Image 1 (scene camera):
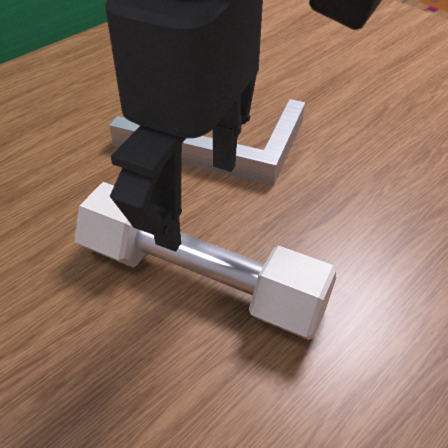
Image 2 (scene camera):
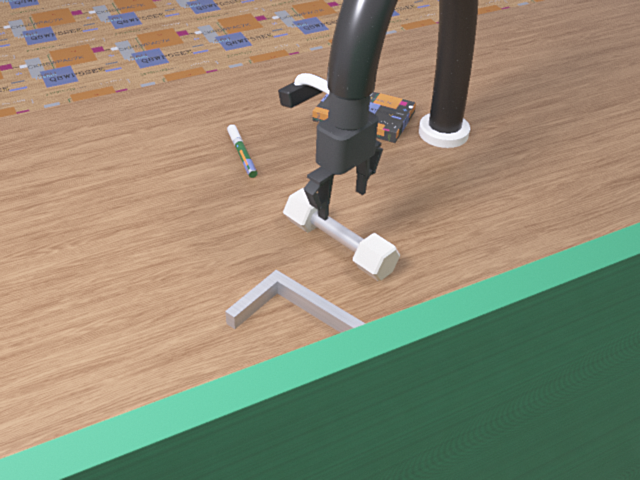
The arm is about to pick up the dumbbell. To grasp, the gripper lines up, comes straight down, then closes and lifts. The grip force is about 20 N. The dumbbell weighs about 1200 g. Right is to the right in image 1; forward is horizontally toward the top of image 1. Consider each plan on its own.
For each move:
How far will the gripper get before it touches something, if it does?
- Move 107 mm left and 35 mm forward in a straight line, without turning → All the way
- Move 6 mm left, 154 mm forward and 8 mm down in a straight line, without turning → All the way
